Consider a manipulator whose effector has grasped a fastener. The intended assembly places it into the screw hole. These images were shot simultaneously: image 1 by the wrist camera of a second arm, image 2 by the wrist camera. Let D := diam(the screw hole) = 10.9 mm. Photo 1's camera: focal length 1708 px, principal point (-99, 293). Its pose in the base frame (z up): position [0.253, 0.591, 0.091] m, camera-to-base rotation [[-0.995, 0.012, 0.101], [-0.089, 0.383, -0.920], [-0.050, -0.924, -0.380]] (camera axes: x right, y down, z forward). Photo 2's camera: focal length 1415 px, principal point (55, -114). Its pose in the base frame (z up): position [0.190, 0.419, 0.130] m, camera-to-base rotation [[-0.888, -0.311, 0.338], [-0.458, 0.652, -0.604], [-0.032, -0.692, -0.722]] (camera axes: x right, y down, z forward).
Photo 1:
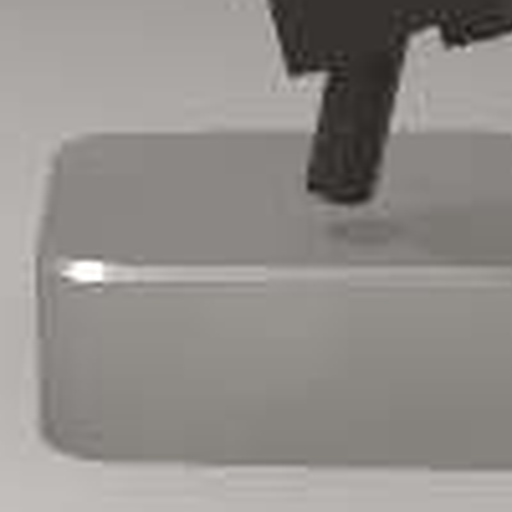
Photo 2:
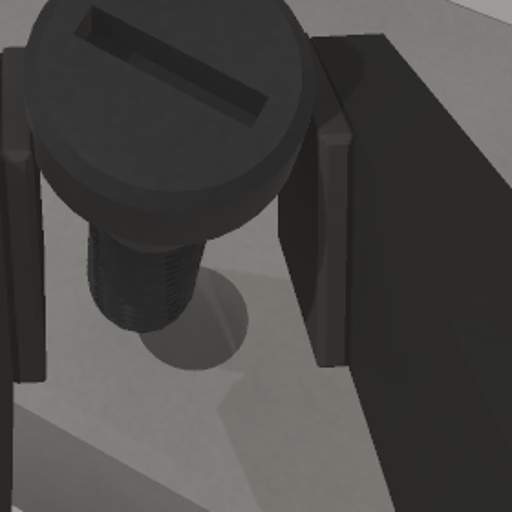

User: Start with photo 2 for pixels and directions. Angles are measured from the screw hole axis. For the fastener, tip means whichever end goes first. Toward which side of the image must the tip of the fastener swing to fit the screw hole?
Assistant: Right
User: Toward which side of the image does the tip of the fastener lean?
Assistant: Left
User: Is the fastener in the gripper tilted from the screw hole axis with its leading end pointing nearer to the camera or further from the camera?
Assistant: Further
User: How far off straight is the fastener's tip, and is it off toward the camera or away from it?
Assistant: 11°, away from the camera
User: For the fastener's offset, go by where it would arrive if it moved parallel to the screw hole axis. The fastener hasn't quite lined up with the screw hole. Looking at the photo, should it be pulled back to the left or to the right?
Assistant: It should be pulled back to the right.
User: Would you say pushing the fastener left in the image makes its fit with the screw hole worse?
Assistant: Yes
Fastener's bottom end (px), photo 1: (339, 190)
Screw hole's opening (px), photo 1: (366, 232)
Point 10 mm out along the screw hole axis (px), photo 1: (369, 165)
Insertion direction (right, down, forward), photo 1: [0.05, 0.92, 0.38]
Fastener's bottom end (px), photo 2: (140, 280)
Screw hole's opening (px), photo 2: (191, 316)
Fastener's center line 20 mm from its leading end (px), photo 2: (150, 205)
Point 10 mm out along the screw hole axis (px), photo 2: (195, 264)
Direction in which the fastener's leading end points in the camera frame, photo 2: [0.01, 0.53, 0.85]
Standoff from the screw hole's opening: 7.2 mm
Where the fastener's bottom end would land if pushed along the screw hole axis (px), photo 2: (139, 316)
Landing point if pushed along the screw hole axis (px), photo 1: (336, 238)
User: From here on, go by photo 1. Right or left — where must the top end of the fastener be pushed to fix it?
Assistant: It must be pushed to the left.
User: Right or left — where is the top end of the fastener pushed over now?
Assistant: It is pushed over to the right.
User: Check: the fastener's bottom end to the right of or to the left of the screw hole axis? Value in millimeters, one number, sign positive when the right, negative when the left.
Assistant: -4.0
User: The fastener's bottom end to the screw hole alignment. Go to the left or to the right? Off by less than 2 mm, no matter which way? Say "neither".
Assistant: Right
